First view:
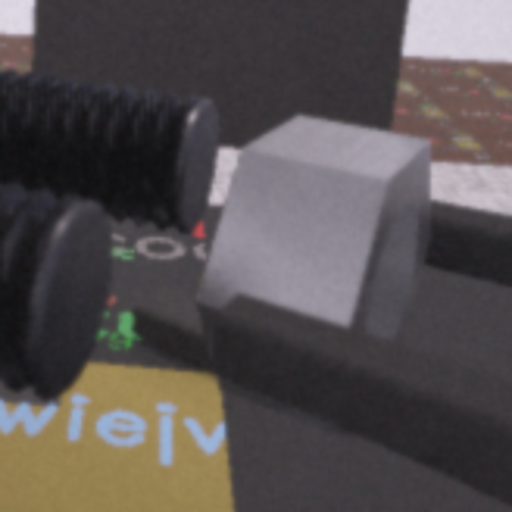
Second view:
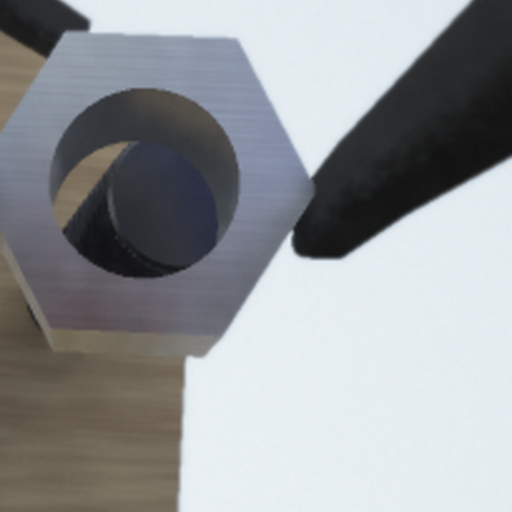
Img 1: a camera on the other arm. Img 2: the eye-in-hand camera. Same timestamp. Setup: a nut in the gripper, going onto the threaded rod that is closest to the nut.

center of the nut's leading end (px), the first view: [258, 248]
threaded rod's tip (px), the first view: [202, 167]
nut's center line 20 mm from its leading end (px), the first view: [389, 285]
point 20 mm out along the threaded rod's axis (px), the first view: [324, 188]
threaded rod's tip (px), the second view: [178, 198]
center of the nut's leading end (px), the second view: [134, 224]
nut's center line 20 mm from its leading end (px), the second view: [144, 184]
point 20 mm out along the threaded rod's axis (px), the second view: [219, 160]
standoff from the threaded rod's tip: 12 mm
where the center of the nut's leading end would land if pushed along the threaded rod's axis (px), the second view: [115, 243]
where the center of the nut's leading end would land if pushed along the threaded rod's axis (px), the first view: [181, 233]
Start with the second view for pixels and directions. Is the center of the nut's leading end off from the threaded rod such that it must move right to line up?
yes
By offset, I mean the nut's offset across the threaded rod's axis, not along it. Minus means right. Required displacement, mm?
-10 mm
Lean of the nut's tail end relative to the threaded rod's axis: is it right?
no
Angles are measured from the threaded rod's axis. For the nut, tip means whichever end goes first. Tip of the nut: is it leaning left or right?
Right.
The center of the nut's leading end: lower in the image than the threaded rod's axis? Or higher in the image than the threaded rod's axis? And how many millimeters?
lower, 8 mm
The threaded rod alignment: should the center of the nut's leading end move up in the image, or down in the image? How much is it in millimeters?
up, 8 mm
